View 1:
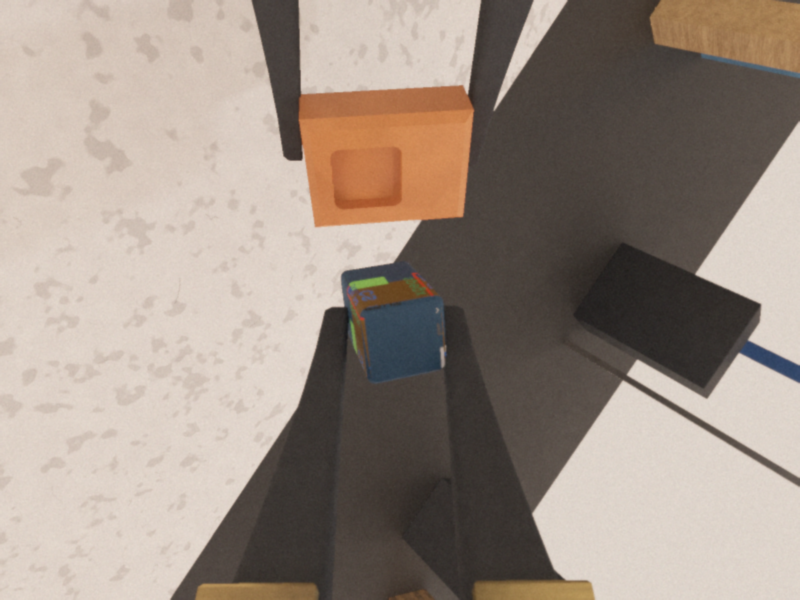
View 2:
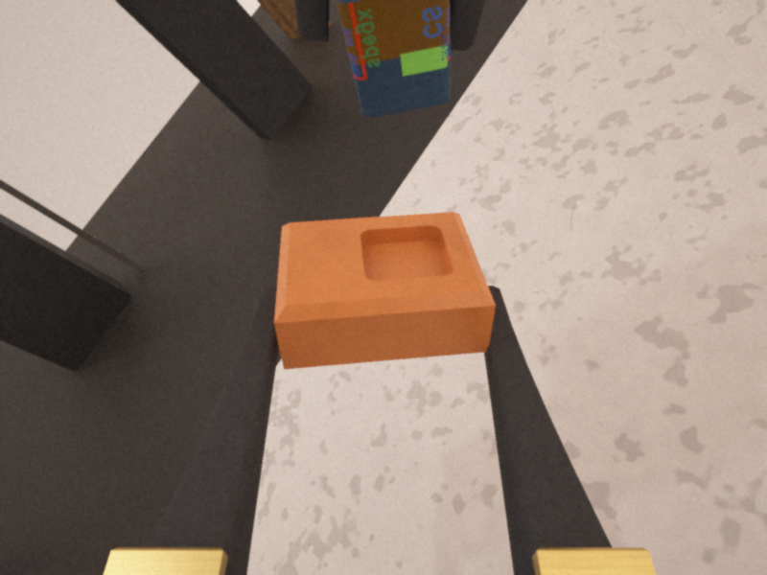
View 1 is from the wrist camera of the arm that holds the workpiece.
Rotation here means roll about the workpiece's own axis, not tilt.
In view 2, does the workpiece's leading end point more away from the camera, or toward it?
Away
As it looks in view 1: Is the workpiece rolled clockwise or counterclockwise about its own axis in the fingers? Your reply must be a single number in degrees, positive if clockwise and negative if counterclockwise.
-5
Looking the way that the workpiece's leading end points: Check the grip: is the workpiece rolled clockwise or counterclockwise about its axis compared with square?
Counterclockwise
